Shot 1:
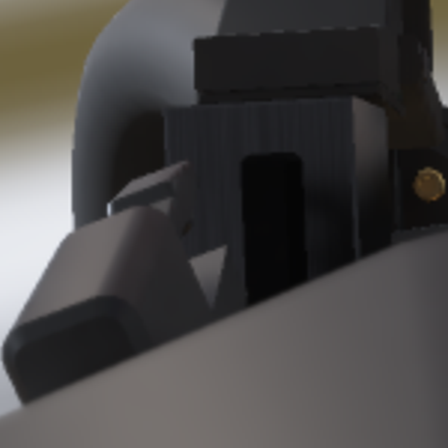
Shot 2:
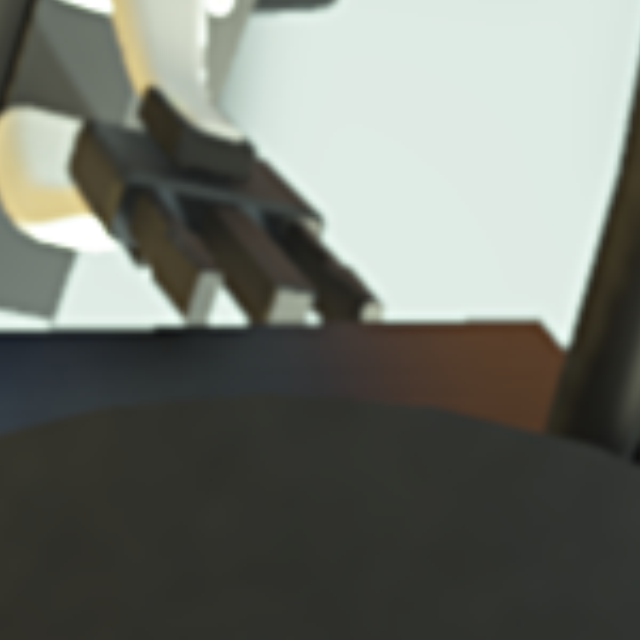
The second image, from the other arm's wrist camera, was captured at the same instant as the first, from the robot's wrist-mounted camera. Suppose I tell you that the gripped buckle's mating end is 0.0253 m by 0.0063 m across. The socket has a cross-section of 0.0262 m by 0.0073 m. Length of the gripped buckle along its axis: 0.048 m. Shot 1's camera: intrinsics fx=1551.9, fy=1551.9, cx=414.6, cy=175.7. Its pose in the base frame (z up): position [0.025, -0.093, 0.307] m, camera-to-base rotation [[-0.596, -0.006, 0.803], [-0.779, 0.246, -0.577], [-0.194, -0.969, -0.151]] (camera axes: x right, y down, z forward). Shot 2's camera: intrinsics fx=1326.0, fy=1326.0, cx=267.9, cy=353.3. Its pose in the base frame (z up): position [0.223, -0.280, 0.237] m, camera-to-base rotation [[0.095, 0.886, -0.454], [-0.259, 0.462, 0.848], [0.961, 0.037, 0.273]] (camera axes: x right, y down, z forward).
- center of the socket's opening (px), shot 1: (276, 267)
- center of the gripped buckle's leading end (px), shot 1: (206, 279)
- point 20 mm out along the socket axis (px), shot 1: (235, 276)
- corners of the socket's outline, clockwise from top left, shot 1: (239, 154), (302, 151), (312, 381), (249, 383)
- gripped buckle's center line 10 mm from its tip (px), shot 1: (197, 315)
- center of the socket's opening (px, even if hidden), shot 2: (312, 426)
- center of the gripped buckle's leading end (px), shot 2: (288, 315)
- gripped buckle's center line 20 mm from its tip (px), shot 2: (231, 245)
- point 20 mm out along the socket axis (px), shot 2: (294, 350)
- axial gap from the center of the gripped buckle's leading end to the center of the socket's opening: 32 mm
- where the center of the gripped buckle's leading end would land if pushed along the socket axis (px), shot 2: (315, 426)
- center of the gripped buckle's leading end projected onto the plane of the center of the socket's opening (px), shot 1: (276, 265)

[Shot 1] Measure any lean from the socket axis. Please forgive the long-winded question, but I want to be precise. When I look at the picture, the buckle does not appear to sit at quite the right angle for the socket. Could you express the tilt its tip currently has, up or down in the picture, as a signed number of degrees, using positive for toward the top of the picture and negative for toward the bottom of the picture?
+16°

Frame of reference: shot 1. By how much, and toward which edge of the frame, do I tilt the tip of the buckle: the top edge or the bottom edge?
16° toward the bottom edge

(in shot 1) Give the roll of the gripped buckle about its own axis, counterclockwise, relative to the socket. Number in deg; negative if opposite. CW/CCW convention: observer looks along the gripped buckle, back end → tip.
+18

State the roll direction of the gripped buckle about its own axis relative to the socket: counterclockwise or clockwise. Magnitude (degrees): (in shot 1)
counterclockwise, 18 deg

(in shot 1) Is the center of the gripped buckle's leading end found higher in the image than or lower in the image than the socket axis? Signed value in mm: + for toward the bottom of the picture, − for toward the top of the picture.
0

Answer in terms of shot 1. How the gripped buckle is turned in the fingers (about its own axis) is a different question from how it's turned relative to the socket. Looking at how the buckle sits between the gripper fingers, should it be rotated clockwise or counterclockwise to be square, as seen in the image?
Counterclockwise

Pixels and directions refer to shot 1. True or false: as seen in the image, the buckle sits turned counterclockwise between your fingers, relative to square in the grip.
False

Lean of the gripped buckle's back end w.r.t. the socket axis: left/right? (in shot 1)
right
